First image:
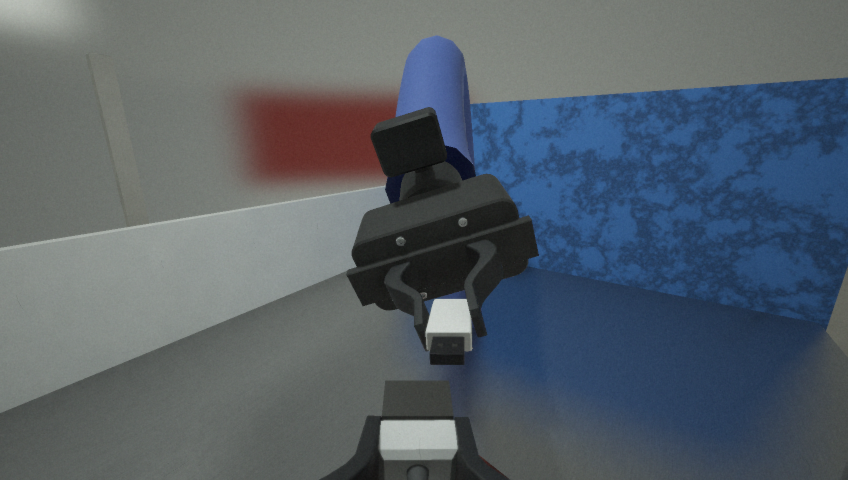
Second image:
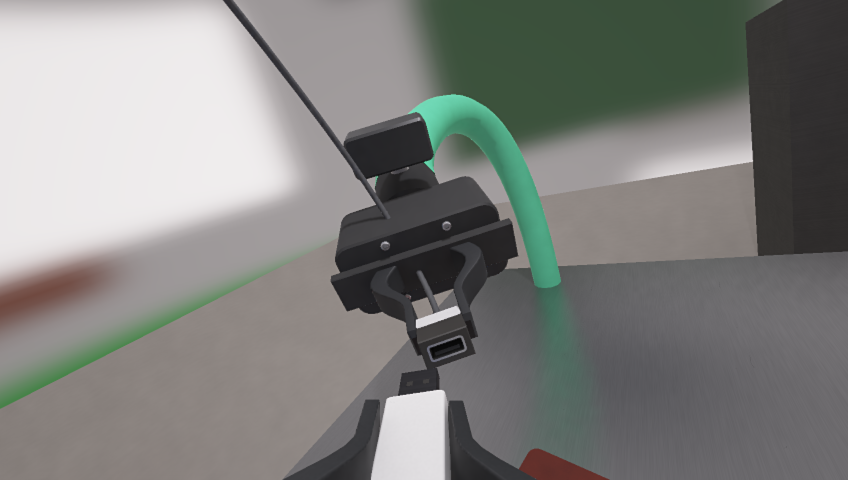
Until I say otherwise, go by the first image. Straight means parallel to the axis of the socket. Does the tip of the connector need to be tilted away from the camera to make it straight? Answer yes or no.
yes

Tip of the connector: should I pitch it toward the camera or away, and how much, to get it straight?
Away, 9°

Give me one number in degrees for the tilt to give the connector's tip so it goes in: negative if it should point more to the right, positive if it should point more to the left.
-8°

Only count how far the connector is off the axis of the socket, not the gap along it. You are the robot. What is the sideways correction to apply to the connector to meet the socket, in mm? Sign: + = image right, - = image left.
-10.6 mm
